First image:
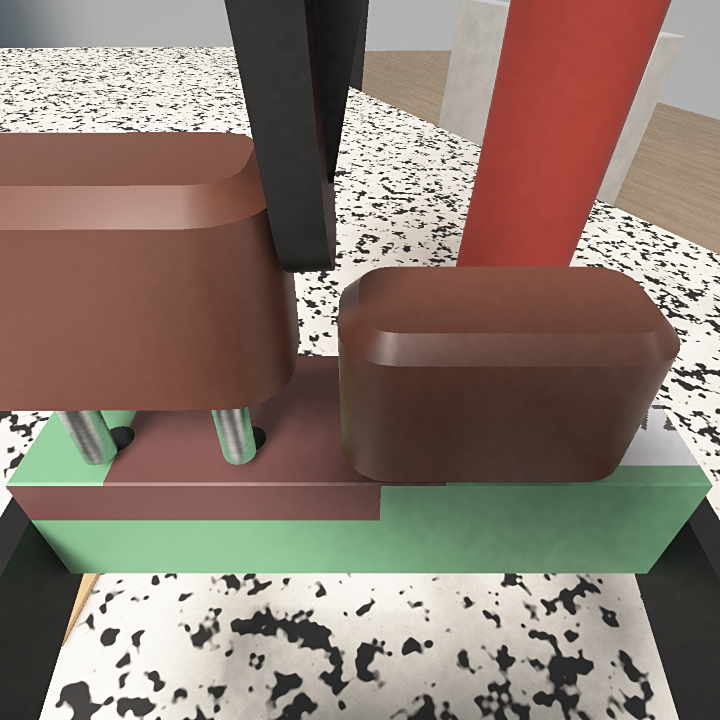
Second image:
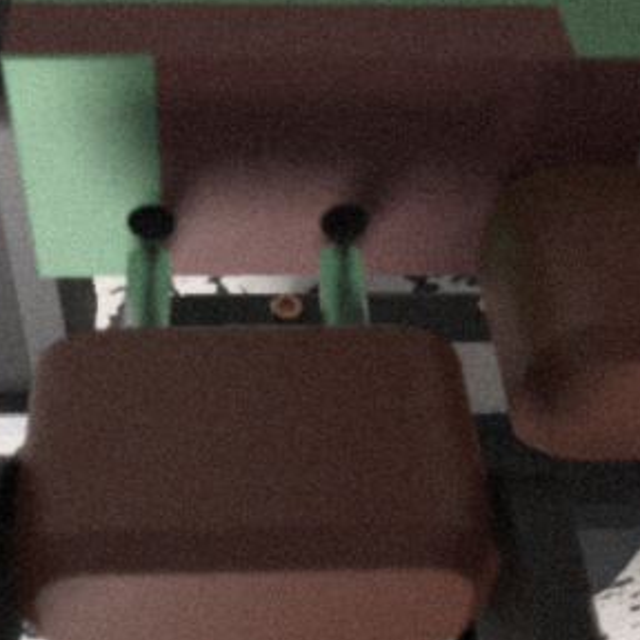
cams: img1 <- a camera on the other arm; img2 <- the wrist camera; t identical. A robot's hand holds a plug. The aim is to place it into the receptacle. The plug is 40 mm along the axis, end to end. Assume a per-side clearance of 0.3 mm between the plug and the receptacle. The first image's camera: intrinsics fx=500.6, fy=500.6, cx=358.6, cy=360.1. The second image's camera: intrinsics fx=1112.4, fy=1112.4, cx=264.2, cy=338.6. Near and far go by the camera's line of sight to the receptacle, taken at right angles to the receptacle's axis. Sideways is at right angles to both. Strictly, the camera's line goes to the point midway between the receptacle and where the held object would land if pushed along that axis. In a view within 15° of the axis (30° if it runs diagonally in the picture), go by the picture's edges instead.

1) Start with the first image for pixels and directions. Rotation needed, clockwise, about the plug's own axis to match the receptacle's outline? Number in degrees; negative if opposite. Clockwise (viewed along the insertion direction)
0
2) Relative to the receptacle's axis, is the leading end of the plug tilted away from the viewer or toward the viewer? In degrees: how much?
0°
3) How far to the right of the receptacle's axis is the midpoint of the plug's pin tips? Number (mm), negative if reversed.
-2.1
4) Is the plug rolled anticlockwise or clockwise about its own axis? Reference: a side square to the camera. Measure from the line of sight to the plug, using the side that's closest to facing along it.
clockwise
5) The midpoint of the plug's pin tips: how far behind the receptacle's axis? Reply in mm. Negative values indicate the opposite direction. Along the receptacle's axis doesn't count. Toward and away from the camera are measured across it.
-3.0
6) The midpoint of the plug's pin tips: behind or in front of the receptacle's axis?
in front
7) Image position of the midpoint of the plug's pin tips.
(171, 454)
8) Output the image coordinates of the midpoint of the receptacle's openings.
(182, 439)
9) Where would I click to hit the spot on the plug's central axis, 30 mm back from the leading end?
(97, 257)
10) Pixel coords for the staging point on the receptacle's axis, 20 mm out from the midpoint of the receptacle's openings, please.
(144, 326)
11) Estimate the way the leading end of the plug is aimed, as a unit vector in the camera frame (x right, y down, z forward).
[0.00, 0.76, 0.64]
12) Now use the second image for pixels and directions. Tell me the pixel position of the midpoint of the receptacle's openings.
(248, 222)
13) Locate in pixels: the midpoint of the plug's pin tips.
(243, 255)
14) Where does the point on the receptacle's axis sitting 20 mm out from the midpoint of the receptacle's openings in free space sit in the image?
(254, 379)
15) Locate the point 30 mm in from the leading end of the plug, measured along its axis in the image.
(252, 509)
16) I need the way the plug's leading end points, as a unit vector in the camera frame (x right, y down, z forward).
[-0.04, -0.75, 0.66]
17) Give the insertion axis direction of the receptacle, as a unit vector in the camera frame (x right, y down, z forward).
[-0.04, -0.75, 0.66]
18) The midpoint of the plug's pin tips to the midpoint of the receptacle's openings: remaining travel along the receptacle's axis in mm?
1.0 mm
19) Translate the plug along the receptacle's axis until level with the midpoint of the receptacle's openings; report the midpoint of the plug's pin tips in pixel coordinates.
(243, 248)
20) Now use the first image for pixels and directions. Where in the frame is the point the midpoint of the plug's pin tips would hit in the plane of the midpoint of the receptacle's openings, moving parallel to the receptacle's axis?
(172, 459)
